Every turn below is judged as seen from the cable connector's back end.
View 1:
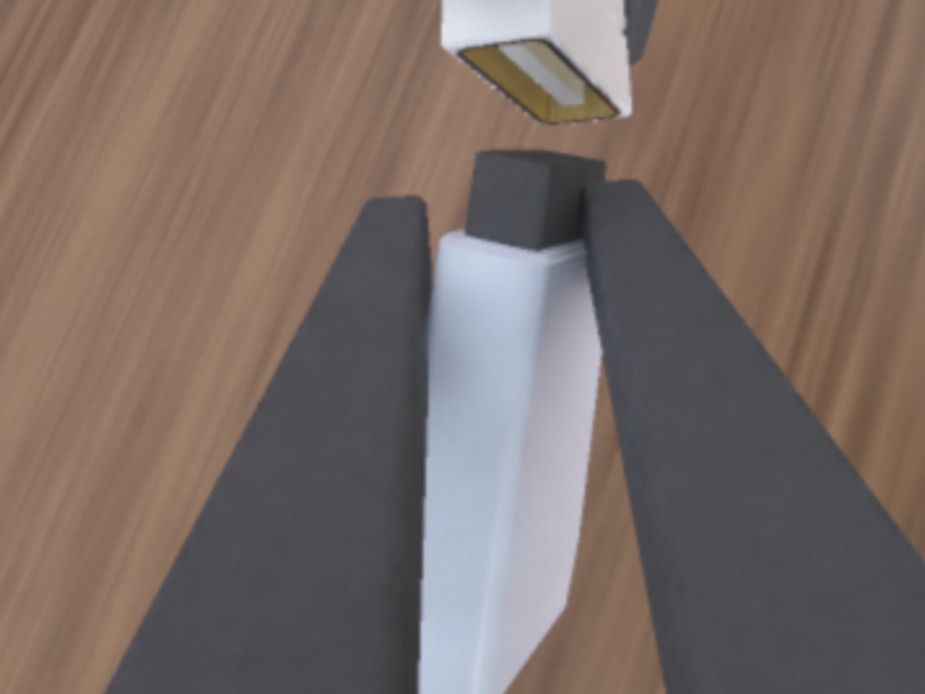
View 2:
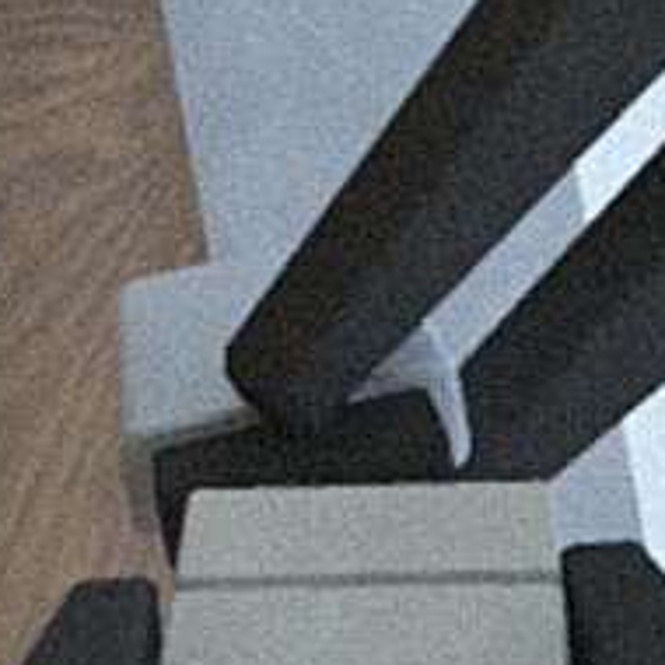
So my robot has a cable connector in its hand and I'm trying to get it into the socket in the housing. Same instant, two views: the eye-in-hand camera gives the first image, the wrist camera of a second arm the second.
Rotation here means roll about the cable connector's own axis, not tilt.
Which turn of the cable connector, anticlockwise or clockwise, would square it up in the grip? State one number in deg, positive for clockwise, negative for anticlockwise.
18.1
